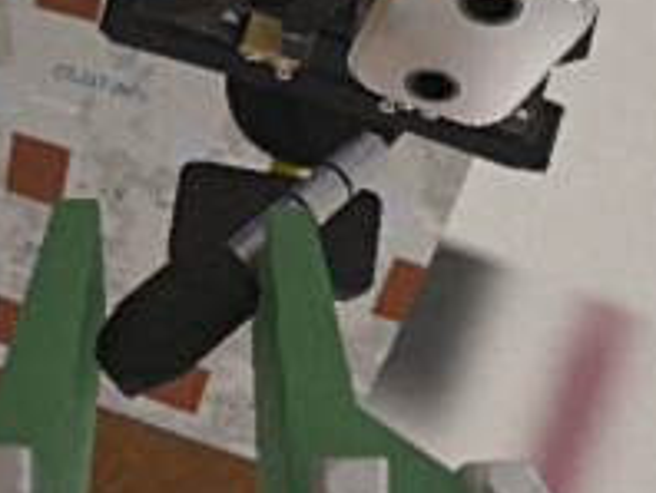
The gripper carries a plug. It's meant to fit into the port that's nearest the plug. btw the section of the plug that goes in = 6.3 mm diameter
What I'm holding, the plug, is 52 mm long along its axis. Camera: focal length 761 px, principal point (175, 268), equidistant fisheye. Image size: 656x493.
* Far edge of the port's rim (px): (429, 98)
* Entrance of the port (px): (431, 85)
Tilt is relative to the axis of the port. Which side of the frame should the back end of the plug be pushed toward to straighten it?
Right
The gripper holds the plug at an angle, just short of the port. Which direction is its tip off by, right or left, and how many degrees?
Right, 31 degrees
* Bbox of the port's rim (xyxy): [410, 72, 453, 99]
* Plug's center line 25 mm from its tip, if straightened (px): (345, 300)
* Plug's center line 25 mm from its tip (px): (258, 247)
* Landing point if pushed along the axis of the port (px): (388, 81)
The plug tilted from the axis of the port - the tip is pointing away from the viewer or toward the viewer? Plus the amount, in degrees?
8 degrees away
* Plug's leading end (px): (376, 145)
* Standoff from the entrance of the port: 12.2 mm
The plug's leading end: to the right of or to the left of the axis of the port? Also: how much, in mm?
6.9 mm left
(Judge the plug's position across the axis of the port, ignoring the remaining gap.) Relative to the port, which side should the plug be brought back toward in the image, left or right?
Right
